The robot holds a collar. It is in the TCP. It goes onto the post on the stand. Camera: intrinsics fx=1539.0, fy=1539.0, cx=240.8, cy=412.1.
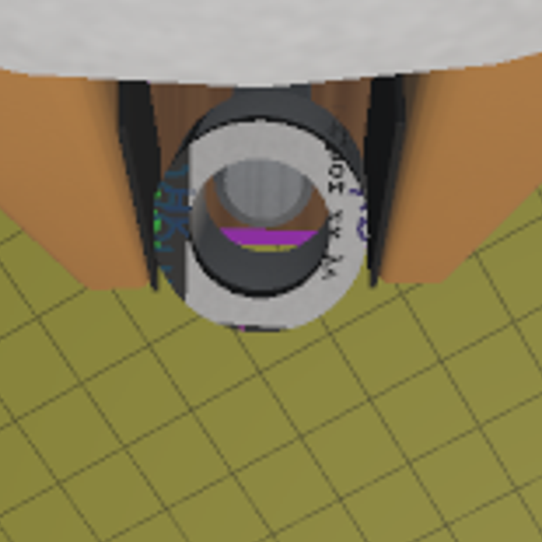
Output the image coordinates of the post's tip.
(263, 180)
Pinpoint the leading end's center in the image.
(268, 189)
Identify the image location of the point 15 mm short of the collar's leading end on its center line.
(259, 226)
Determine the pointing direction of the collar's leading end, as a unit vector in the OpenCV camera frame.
[0.07, -0.37, 0.93]
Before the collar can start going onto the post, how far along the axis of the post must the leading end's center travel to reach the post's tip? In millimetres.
Hard to tell when looking along the axis: about 0 to 16 mm. A look from the side would settle it.
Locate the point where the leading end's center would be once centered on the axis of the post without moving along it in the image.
(263, 184)
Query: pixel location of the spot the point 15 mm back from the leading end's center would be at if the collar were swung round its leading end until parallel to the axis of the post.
(265, 226)
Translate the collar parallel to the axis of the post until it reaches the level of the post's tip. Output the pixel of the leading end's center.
(268, 186)
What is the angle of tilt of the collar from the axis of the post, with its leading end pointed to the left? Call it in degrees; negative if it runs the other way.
-2
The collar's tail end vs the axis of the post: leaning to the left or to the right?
Left
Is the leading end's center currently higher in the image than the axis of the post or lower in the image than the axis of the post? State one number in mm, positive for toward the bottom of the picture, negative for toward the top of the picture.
0.6
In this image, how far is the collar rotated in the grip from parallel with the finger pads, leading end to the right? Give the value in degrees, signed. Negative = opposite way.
4
